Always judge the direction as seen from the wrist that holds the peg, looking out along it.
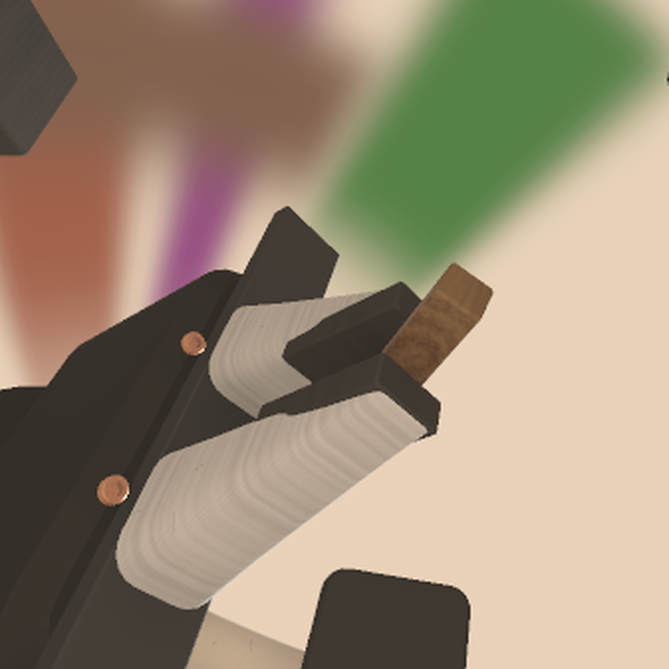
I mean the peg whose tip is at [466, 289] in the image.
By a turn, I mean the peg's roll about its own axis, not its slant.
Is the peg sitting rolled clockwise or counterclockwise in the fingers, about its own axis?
Counterclockwise

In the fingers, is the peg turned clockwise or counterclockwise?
Counterclockwise

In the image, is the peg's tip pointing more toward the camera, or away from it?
Toward
